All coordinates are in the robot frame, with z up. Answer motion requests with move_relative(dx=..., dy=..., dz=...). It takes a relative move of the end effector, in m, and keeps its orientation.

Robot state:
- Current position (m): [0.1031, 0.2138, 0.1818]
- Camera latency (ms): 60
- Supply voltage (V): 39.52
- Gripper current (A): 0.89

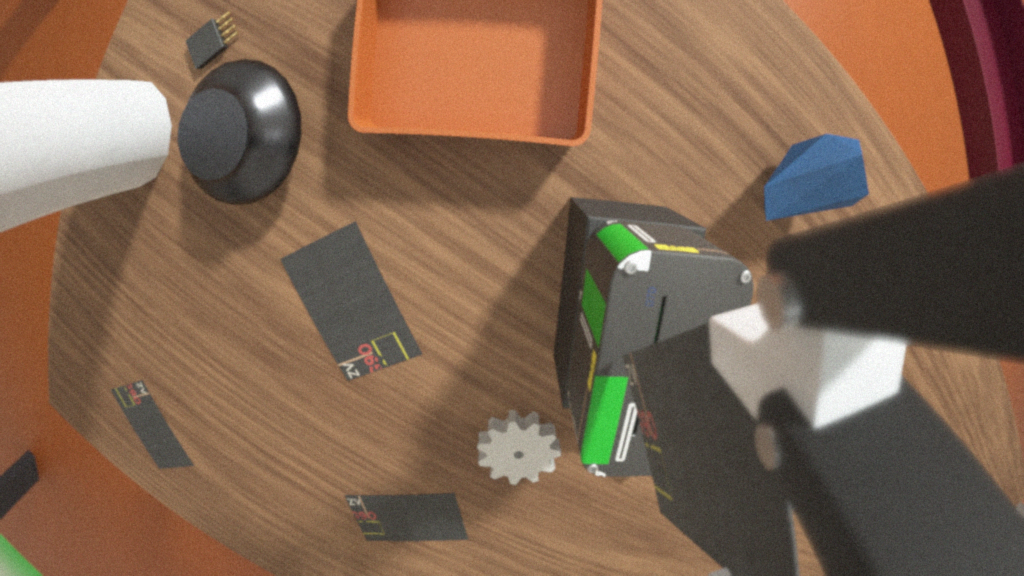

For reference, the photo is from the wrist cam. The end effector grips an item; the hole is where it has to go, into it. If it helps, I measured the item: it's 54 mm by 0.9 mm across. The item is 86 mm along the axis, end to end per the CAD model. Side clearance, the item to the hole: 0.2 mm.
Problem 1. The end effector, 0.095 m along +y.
move_relative(dx=0.0000, dy=0.0950, dz=0.0000)
